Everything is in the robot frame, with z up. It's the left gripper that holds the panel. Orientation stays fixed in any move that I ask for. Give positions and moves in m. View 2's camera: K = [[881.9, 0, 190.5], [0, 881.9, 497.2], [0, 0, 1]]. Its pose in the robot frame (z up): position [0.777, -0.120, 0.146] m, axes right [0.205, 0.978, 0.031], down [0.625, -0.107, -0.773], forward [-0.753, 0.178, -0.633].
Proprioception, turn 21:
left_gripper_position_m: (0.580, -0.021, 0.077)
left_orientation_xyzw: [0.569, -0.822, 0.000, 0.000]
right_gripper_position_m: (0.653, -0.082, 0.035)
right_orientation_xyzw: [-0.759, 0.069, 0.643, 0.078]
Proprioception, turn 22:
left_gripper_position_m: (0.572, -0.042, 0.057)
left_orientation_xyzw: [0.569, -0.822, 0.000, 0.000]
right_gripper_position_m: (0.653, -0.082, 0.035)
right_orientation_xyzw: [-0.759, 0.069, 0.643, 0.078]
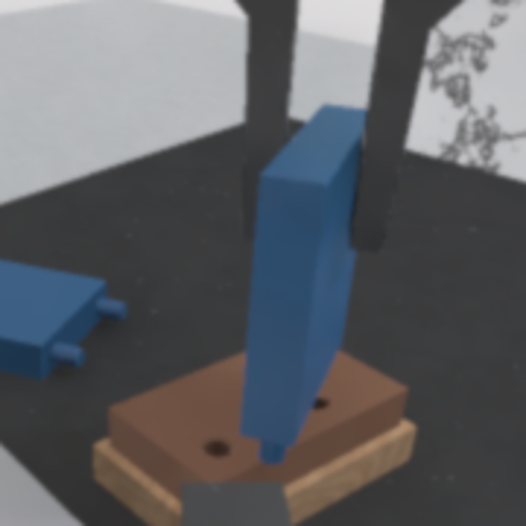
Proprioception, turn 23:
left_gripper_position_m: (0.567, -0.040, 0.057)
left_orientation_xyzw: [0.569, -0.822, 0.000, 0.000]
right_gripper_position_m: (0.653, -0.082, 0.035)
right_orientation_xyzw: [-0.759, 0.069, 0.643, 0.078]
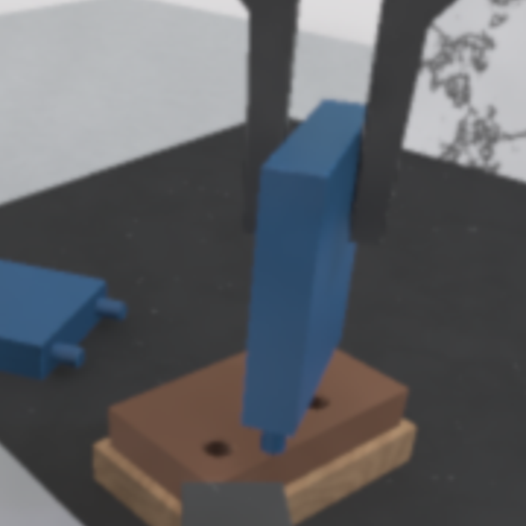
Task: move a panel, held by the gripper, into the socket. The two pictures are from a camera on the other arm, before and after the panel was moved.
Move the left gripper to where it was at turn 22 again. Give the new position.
(0.572, -0.042, 0.057)
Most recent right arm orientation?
[-0.759, 0.069, 0.643, 0.078]
